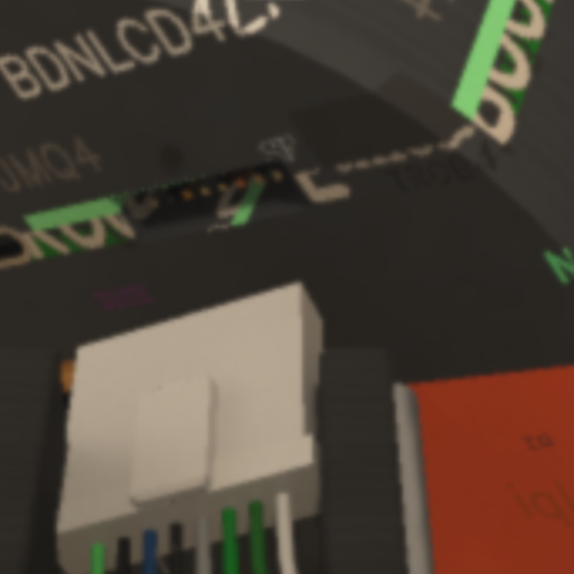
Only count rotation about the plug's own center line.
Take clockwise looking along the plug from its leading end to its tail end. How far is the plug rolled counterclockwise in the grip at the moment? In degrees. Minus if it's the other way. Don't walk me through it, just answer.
-22

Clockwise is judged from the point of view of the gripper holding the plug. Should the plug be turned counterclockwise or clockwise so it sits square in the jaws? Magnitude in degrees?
22° clockwise

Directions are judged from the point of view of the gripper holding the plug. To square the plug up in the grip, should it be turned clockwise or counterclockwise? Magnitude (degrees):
22° clockwise

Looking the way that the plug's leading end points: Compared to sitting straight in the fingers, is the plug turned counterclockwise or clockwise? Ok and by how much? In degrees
22° counterclockwise
